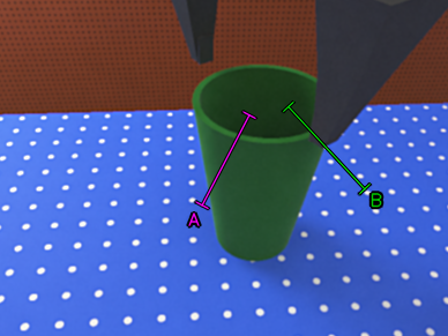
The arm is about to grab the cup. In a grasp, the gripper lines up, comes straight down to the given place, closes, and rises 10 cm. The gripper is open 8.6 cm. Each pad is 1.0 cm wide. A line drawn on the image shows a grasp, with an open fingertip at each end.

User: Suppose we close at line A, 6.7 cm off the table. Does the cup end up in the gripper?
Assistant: Yes
